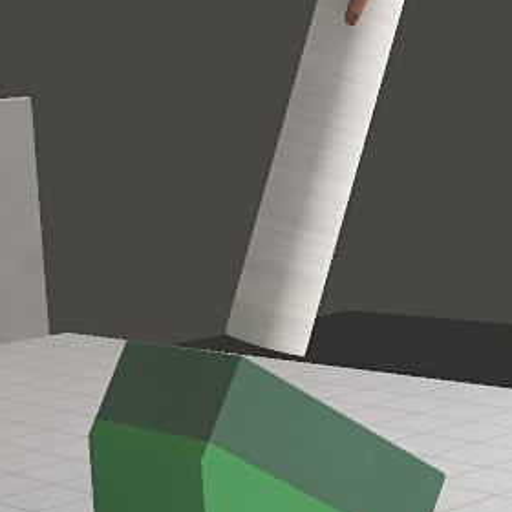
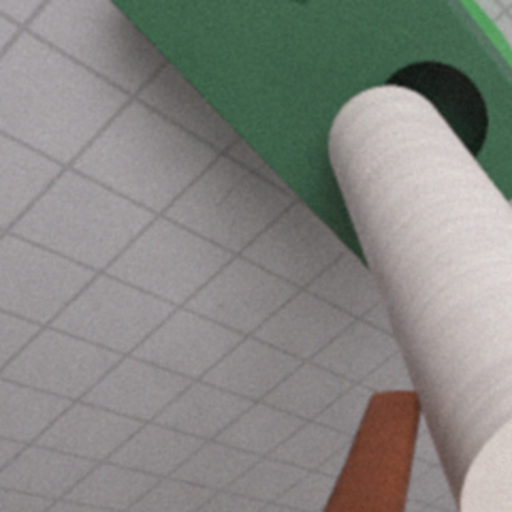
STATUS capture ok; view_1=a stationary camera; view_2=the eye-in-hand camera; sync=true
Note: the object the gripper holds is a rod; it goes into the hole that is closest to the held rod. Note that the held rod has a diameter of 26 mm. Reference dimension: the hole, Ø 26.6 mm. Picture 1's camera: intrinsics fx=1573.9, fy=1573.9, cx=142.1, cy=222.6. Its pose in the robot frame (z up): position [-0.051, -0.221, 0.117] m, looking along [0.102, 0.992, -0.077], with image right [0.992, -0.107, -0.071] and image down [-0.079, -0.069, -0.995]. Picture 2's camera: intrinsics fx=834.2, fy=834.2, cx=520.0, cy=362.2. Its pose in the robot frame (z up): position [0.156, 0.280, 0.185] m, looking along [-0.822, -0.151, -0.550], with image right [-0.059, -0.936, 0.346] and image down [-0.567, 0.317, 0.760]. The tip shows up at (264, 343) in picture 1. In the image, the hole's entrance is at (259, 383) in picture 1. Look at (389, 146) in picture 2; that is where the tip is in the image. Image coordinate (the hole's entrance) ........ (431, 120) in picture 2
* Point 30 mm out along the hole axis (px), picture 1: (292, 294)
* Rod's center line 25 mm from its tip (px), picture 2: (411, 188)
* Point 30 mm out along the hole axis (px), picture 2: (419, 152)
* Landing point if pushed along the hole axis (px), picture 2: (396, 132)
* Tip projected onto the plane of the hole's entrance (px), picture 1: (249, 384)
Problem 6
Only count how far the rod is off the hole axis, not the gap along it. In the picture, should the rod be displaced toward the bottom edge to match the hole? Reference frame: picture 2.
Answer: No
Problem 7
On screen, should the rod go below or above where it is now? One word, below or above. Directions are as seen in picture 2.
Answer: above
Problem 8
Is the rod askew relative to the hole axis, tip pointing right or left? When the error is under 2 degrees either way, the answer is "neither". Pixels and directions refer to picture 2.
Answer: Left
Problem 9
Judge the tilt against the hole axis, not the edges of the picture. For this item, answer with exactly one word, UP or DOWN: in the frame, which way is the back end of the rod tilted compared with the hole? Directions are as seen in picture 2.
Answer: DOWN
